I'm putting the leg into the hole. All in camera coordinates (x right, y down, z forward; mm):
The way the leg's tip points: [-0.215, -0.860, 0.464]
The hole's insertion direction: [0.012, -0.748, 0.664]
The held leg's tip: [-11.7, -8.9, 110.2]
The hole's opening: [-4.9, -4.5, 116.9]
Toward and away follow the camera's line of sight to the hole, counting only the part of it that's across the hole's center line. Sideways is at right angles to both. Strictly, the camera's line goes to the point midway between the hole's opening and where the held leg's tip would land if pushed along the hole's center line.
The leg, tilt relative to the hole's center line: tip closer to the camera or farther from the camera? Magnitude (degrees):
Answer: closer, 12 deg
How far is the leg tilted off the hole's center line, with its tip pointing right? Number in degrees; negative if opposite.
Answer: -14
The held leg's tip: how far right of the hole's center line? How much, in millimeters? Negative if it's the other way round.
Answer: -8
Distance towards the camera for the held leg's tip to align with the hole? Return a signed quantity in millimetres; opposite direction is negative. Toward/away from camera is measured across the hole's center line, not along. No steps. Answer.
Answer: -7
